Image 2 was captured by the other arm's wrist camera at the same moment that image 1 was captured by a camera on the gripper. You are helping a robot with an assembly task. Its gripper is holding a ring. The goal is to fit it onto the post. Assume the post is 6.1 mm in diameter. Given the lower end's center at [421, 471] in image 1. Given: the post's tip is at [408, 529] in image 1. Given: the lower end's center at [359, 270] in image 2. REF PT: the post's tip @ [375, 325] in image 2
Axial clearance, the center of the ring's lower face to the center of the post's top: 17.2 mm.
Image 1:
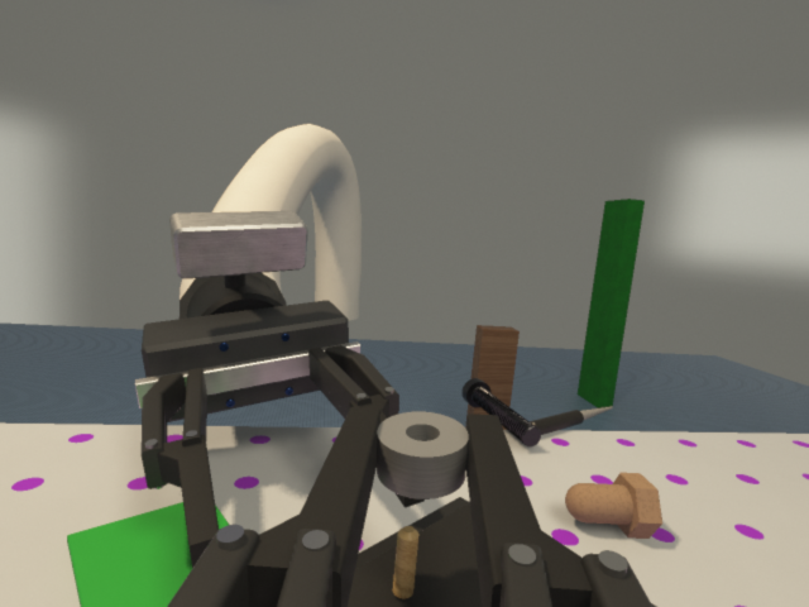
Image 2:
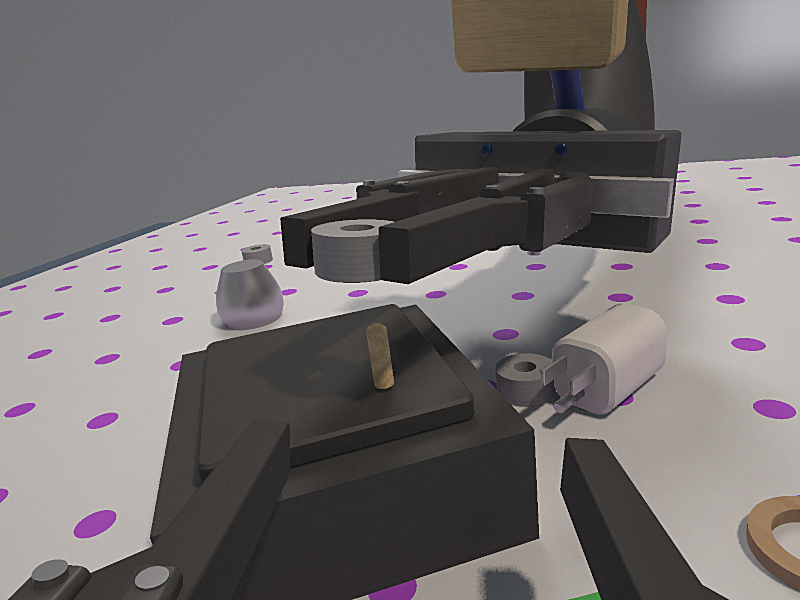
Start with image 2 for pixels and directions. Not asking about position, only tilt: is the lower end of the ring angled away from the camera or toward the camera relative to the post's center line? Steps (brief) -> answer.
Lower end at [359, 270]
10 mm back along its center line: [357, 236]
If it were straight, that would be at [354, 236]
The difference has a component of 0.3 px away from the camera
At about 0.86 px/mm, that's 0.3 / 0.86 = 0.3 mm
Its tail end leans asin(0.3 / 10) = 2° that way, so its lower end points toward the camera
=> Toward

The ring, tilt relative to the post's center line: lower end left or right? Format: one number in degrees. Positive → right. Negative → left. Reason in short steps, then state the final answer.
Lower end at [359, 270]
10 mm back along its center line: [357, 236]
If it were straight, that would be at [354, 236]
The difference has a component of 3.3 px right
At about 3.6 px/mm, that's 3.3 / 3.6 = 0.9 mm
Its tail end leans asin(0.9 / 10) = 5° that way, so its lower end points left
=> -5

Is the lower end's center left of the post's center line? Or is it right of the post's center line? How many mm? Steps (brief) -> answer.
Lower end at [359, 270], post at [375, 325]
Gap along the axis ≈ 17.2 mm
Pushed straight on, it lands at [367, 325]
Its miss has a component of 7.9 px left
Scale that way ≈ 3.4 px/mm
Offset = 7.9 / 3.4 = 2.3 mm
=> 2.3 mm left
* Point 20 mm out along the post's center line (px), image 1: [414, 464]
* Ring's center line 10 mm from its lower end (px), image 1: [422, 440]
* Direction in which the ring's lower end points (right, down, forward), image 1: [-0.03, 0.97, 0.23]
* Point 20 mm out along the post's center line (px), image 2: [366, 260]
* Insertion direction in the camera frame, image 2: [0.12, 0.93, 0.35]
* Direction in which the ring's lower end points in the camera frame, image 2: [0.03, 0.95, 0.30]
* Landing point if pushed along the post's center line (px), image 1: [415, 527]

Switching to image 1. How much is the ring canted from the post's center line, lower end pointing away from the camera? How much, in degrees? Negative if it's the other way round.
5

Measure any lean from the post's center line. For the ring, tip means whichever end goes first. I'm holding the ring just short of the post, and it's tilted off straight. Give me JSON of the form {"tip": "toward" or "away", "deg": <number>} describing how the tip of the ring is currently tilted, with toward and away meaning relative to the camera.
{"tip": "away", "deg": 5}
